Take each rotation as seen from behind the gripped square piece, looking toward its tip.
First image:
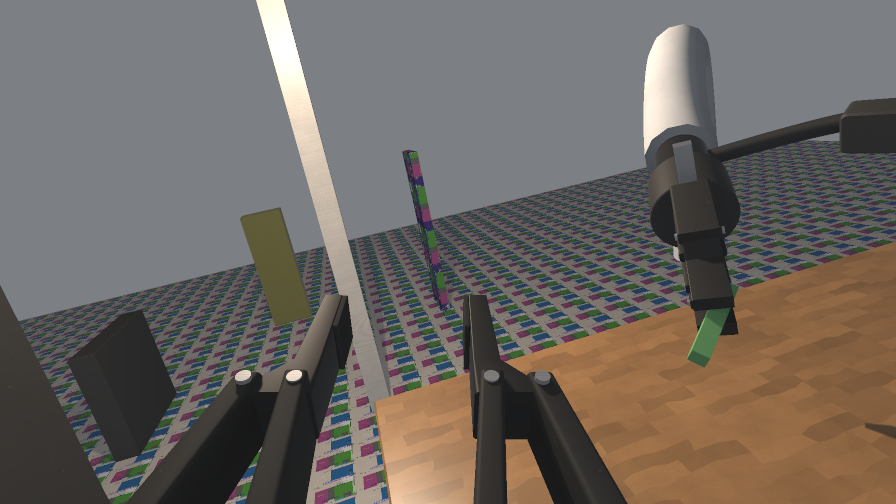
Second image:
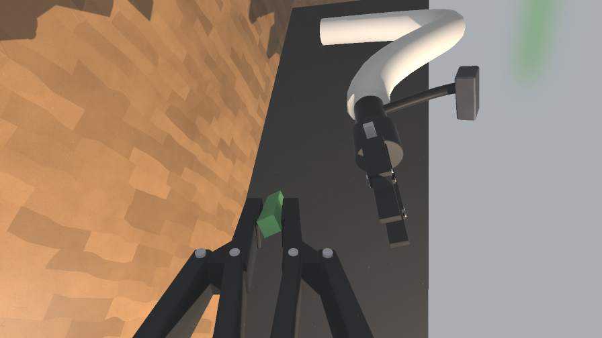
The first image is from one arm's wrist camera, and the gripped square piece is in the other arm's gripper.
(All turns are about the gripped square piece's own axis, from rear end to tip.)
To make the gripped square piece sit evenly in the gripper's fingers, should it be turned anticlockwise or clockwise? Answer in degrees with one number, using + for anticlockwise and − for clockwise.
-24.9
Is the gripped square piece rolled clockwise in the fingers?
No
